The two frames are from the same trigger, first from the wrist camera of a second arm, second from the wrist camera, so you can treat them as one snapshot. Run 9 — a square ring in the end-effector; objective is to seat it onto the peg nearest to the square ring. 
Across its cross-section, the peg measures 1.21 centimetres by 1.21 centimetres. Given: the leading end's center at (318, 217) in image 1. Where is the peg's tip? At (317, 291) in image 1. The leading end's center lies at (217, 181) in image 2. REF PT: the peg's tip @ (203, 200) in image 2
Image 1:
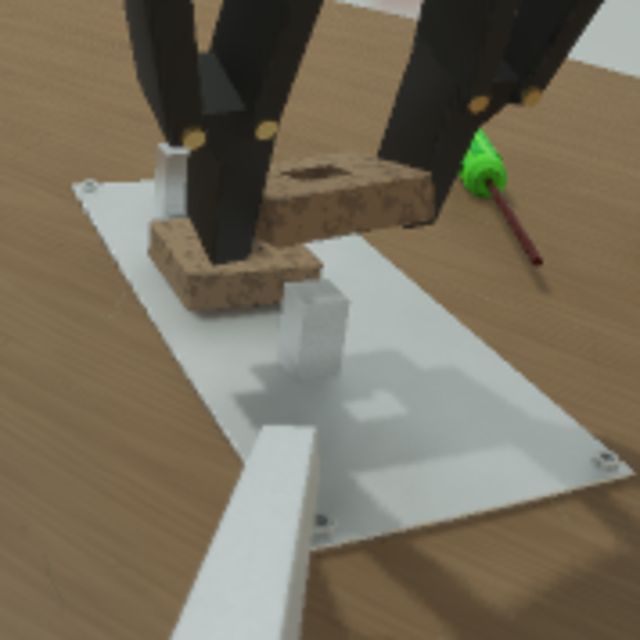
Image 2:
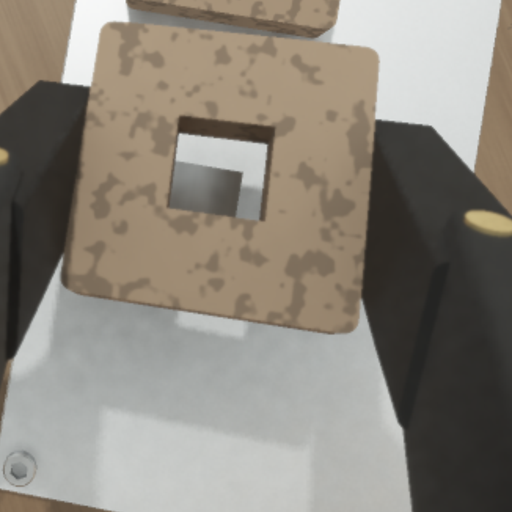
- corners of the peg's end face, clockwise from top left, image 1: (284, 283), (329, 279), (350, 300), (304, 304)
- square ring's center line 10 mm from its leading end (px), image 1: (316, 176)
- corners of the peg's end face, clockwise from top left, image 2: (175, 160), (243, 172), (231, 240), (163, 227)
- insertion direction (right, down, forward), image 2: [0.05, 0.04, 1.00]
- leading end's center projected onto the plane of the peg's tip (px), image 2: (204, 180)
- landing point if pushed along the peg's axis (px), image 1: (310, 285)
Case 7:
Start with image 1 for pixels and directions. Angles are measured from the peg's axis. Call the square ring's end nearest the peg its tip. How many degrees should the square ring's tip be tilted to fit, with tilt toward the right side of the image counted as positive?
-10.4°
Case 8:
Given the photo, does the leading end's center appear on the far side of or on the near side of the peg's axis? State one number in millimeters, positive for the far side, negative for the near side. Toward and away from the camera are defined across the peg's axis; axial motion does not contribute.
+3.0
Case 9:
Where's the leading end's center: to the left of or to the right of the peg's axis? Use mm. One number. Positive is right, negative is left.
-1.9
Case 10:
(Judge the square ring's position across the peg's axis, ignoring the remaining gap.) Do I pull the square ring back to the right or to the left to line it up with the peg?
right
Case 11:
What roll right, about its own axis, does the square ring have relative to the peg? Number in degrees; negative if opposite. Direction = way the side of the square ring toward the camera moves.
+1.8
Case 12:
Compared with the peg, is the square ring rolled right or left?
right
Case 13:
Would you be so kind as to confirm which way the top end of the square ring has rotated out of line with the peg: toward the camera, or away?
Away
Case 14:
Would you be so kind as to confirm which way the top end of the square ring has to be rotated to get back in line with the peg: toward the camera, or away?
Toward
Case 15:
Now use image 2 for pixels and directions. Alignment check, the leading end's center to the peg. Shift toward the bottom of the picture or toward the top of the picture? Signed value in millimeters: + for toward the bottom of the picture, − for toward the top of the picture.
+3.5
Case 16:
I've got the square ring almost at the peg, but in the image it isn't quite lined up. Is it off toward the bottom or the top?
top
